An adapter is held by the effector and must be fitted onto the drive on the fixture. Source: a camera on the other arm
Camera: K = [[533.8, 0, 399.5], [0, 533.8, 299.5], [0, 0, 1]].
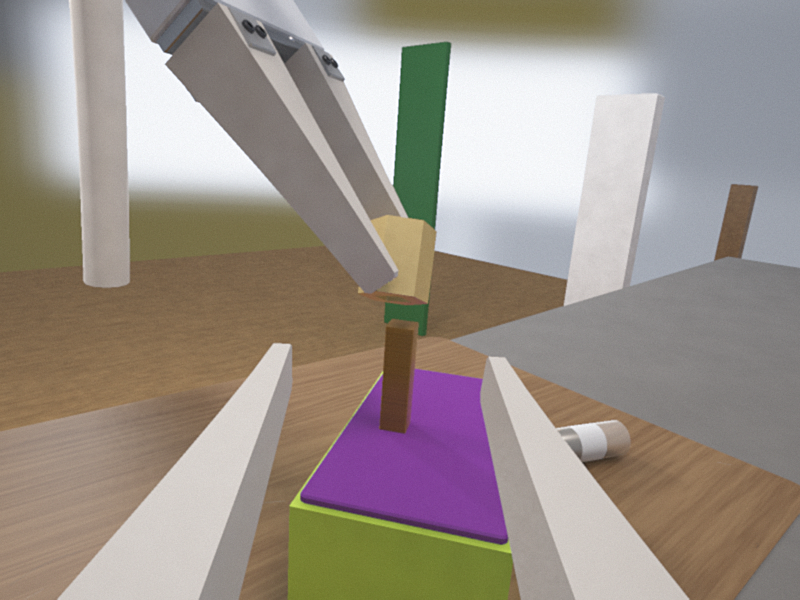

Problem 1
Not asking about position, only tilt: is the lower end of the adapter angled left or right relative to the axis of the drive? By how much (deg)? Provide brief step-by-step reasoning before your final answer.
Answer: Lower end at [392, 298]
30 mm back along its center line: [401, 234]
If it were straight, that would be at [397, 231]
The difference has a component of 4.2 px right
At about 2.26 px/mm, that's 4.2 / 2.26 = 1.9 mm
Its top leans asin(1.9 / 30) = 4° that way, so its lower end points left
=> 4 deg left
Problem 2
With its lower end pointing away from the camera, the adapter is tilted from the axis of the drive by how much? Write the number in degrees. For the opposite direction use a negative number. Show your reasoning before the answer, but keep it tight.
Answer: If it were straight, the adapter would be seen about 75° from end-on
It's seen about 98° from end-on
Its top leans 98 - 75 = 23° away from the camera, so its lower end points towards the camera
=> -23
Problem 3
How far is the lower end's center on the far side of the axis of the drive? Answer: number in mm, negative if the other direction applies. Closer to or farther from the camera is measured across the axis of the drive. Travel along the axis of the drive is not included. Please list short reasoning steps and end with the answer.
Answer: Lower end at [392, 298], drive at [402, 324]
Gap along the axis ≈ 11.3 mm
Pushed straight on, it lands at [391, 323]
Its miss has a component of 0.6 px away from the camera
Scale that way ≈ 0.67 px/mm
Offset = 0.6 / 0.67 = 0.9 mm
=> 0.9
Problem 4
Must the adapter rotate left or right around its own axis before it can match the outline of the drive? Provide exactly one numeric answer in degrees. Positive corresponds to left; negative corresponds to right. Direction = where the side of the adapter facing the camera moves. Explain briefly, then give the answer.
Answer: Across its lower end, its midline runs from [366, 297] to [421, 300]
Matched to the drive, that would run from [363, 295] to [423, 302]
So it's rolled about 14° left
=> -14
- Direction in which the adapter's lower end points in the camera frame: [-0.13, 0.98, -0.15]
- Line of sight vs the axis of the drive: 73 deg
